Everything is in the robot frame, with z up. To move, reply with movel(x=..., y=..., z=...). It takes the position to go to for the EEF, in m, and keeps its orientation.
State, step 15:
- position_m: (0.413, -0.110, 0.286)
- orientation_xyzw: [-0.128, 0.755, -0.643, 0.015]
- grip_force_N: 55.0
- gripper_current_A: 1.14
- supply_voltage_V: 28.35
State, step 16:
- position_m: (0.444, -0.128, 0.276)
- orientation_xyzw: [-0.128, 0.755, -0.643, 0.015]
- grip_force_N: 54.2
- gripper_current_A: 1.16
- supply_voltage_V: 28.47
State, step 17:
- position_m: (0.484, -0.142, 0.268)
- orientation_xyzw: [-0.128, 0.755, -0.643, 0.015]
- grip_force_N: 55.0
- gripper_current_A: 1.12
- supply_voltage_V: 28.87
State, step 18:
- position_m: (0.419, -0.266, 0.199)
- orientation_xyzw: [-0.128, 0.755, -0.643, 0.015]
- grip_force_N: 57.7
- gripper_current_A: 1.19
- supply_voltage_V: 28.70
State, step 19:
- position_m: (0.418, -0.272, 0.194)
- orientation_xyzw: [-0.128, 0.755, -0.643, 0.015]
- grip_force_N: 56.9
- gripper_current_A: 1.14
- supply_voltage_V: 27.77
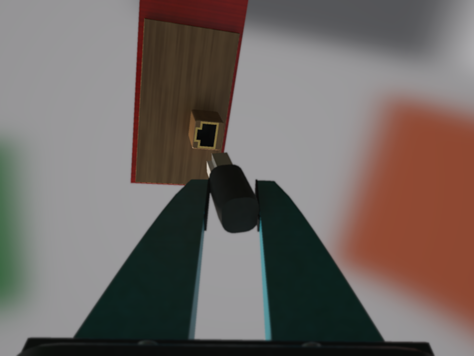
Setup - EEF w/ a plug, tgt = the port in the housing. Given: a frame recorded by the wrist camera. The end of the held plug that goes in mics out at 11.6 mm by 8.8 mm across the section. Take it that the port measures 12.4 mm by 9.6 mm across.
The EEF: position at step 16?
(0.444, -0.128, 0.276)
